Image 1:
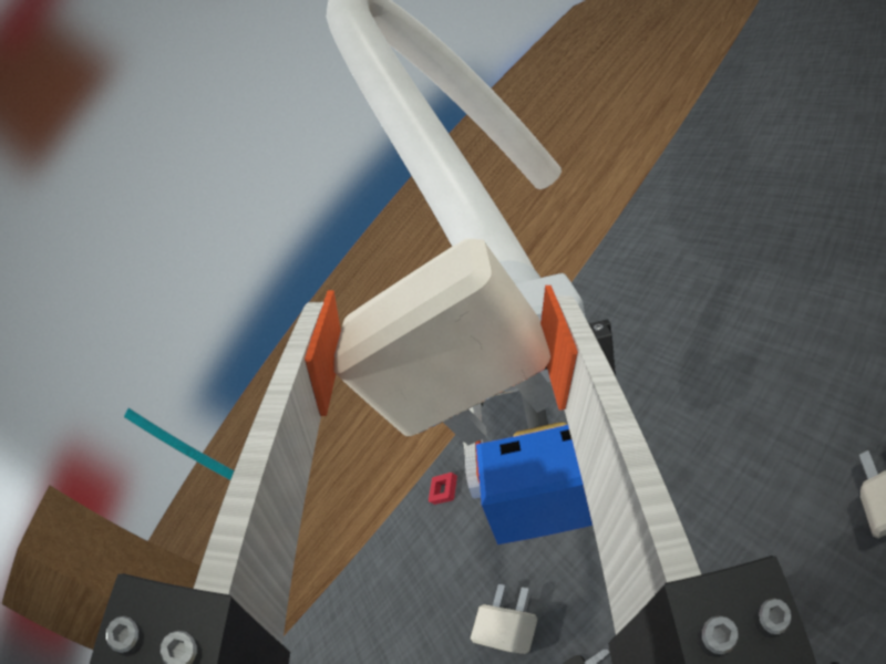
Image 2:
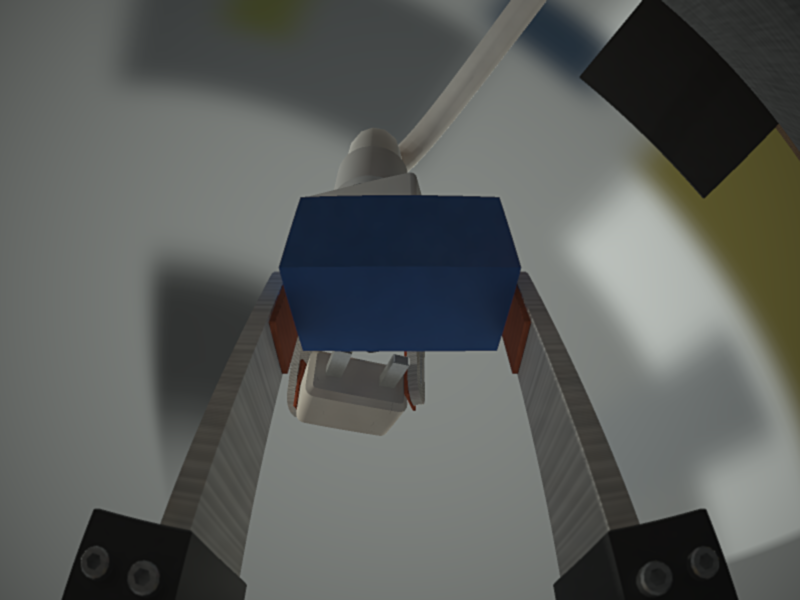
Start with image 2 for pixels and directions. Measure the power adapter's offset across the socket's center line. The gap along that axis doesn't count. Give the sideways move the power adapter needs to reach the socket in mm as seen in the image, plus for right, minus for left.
+5.7 mm
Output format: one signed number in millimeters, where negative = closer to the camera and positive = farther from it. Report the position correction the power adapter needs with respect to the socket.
-18.6
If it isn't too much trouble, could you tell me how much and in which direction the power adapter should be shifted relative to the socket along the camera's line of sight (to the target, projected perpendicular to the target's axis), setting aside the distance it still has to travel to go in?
18.6 mm toward the camera
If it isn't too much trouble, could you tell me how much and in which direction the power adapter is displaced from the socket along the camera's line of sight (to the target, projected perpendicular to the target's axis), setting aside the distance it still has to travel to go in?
18.6 mm away from the camera
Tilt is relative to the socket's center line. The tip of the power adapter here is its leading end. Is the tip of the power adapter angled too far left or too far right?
Too far right
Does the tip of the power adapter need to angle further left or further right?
Further left
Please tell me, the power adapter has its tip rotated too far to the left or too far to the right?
Too far to the right.
